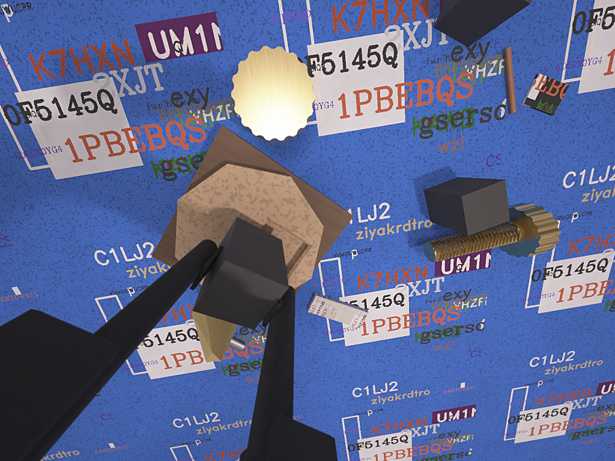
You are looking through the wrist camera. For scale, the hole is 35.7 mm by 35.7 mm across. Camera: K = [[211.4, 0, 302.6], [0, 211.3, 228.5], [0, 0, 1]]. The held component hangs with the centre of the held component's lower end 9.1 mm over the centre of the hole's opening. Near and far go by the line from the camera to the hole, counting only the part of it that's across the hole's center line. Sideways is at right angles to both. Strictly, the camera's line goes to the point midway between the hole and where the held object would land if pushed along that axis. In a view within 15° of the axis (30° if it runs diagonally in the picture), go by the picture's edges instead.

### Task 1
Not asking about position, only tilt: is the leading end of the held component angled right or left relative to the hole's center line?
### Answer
left
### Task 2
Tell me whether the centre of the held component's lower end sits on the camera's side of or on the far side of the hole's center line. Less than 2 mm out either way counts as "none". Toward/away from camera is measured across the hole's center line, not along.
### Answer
none
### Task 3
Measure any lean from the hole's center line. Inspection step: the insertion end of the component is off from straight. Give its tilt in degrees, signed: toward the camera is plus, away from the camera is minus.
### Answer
8°
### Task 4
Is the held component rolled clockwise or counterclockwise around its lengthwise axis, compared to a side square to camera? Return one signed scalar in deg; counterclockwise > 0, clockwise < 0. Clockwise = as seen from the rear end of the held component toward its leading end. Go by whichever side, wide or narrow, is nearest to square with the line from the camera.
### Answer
-23
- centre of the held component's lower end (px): [247, 247]
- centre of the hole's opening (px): [275, 252]
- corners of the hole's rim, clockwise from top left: [267, 220], [308, 246], [282, 282], [242, 259]
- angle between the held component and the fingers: 12°
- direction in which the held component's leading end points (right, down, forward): [-0.16, -0.46, 0.87]
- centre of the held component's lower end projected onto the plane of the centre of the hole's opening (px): [250, 243]
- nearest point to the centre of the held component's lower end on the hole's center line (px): [274, 257]
